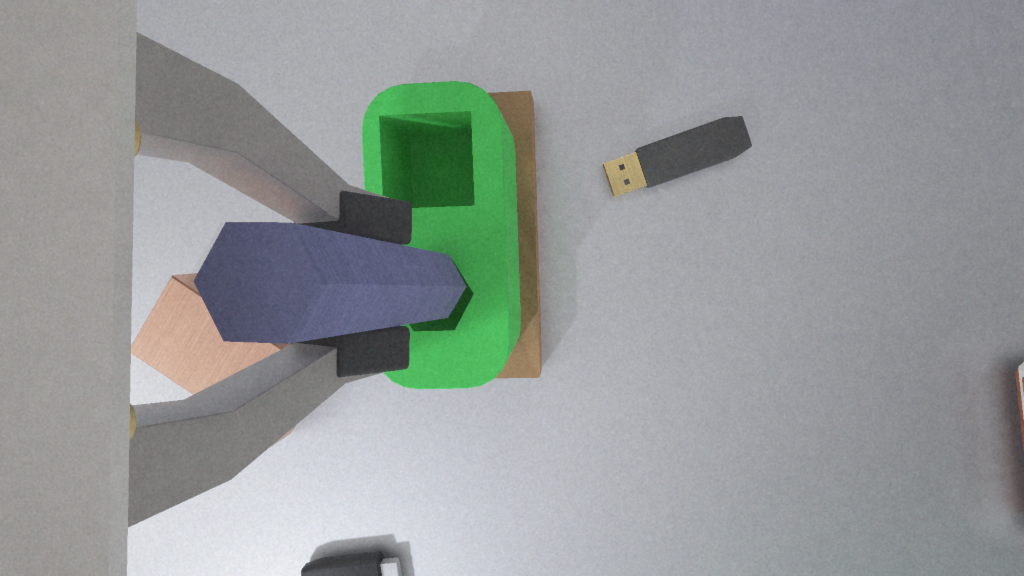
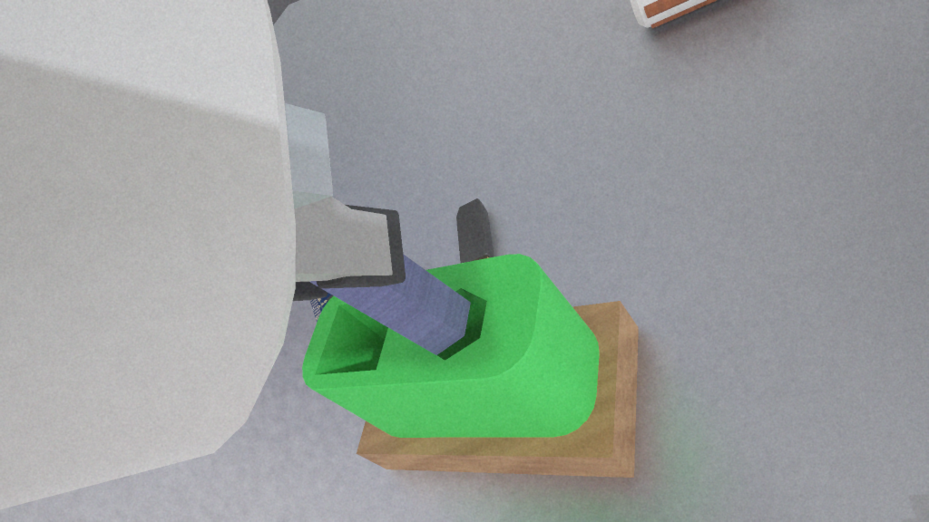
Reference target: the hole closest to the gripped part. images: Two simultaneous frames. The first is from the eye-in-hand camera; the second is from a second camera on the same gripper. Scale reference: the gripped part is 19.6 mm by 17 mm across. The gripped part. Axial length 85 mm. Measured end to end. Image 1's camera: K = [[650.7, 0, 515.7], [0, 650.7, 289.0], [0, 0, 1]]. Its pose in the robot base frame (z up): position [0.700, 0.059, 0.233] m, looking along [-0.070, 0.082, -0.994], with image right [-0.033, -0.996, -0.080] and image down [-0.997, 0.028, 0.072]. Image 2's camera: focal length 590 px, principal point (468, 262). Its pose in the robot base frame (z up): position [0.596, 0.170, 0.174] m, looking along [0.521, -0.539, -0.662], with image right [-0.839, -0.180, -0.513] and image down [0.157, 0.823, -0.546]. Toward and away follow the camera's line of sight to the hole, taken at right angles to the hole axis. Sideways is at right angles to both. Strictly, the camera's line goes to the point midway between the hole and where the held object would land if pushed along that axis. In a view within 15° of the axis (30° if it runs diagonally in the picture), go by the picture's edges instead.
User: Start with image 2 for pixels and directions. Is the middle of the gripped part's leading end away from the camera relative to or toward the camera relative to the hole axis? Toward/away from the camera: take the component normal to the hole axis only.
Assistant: away

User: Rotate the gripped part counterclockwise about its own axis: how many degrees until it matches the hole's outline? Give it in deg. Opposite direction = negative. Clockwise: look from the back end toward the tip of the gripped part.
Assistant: +3

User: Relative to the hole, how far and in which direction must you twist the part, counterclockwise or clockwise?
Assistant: Twist it 3° counterclockwise.

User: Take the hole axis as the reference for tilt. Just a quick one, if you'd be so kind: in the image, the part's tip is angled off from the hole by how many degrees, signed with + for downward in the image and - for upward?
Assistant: -6°

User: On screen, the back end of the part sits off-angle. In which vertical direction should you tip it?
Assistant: Up
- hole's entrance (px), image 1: (432, 294)
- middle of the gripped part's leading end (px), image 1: (431, 285)
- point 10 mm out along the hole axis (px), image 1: (424, 298)
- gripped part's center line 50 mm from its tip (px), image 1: (356, 284)
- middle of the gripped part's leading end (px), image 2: (443, 322)
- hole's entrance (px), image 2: (453, 322)
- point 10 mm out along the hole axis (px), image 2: (433, 304)
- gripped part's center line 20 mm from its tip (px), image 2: (395, 290)
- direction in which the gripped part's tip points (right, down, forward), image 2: [0.59, 0.47, 0.66]
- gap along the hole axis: 1 mm
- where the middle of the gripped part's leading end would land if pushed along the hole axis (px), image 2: (445, 323)
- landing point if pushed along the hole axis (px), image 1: (432, 285)

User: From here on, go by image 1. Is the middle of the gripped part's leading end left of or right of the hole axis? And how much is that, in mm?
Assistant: 0 mm

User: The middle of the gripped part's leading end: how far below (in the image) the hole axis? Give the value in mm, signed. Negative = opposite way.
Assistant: -3

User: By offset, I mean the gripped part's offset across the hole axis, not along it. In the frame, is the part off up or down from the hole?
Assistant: up

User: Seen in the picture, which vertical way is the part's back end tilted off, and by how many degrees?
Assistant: Up, 4°
